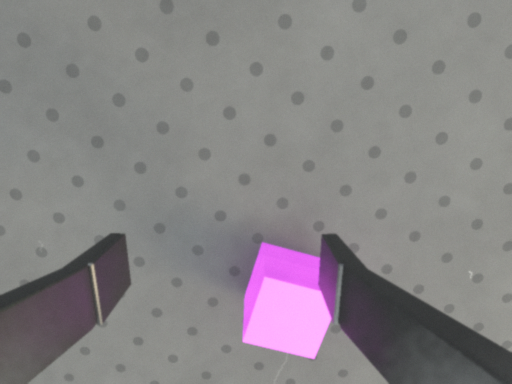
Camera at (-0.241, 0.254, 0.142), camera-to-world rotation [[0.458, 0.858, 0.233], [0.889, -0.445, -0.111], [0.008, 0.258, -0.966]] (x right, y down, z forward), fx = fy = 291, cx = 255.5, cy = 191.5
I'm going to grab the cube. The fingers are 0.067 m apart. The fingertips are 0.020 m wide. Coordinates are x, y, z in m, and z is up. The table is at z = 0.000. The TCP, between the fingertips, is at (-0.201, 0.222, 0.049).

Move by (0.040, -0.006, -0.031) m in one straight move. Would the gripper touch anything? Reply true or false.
true

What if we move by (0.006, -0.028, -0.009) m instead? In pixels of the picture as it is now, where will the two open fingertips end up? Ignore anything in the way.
(87, 290) and (255, 290)

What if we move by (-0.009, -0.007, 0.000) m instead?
(95, 246) and (289, 246)
